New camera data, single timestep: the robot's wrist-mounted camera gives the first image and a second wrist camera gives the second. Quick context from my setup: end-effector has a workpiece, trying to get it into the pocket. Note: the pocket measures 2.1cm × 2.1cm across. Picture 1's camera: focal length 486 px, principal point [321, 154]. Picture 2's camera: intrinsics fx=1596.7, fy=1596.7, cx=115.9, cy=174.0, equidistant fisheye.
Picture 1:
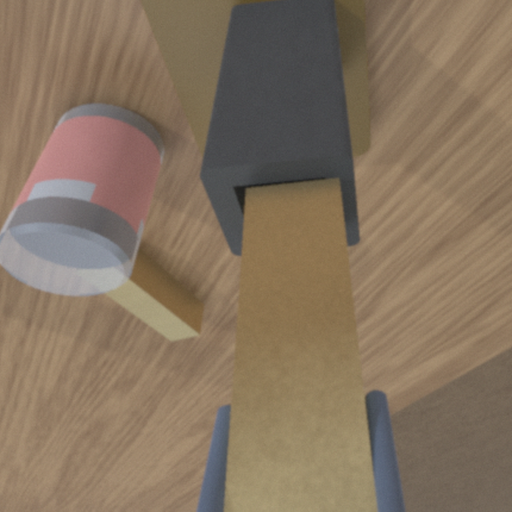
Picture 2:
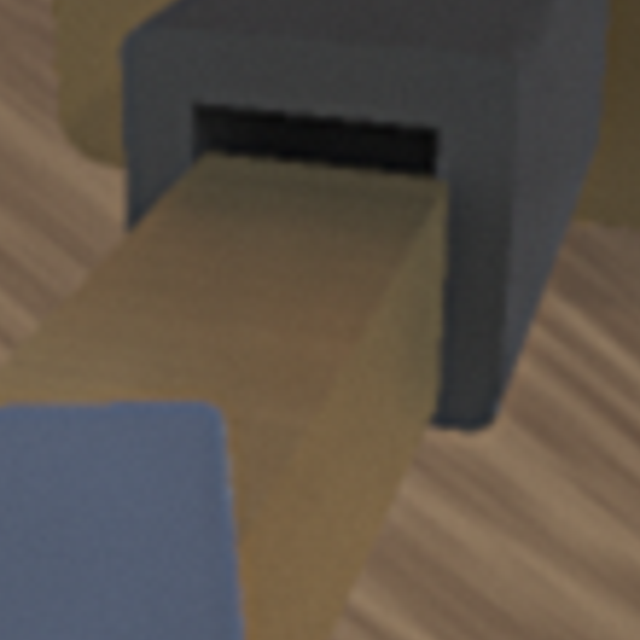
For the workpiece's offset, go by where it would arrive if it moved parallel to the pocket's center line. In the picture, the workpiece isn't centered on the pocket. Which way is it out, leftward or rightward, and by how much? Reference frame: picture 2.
Rightward, 2 mm

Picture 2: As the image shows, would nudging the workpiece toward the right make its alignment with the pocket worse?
Yes

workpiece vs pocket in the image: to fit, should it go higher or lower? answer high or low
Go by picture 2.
high

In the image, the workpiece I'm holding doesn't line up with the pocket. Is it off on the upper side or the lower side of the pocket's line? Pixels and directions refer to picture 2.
lower

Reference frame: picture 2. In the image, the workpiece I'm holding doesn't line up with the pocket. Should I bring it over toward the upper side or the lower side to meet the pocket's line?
upper
